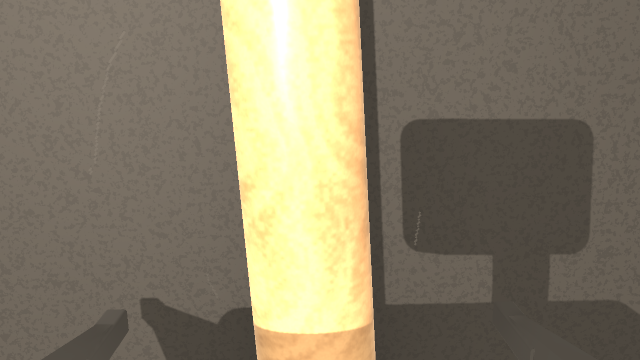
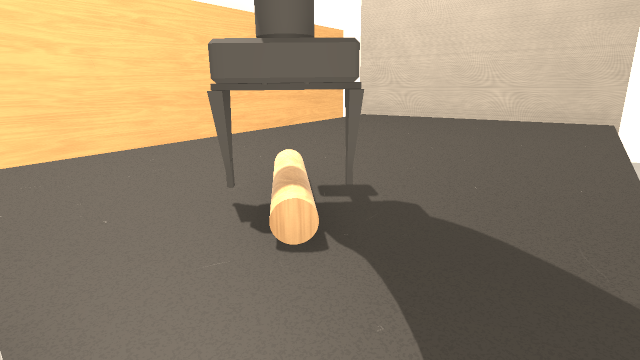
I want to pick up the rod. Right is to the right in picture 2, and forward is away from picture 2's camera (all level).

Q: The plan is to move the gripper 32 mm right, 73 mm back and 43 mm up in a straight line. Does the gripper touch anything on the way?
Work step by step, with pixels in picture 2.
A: Path of the gripper's tip: [290, 185] to [325, 154]
Height above the table: 16 mm to 59 mm
Nothing is in the way.
Answer: No
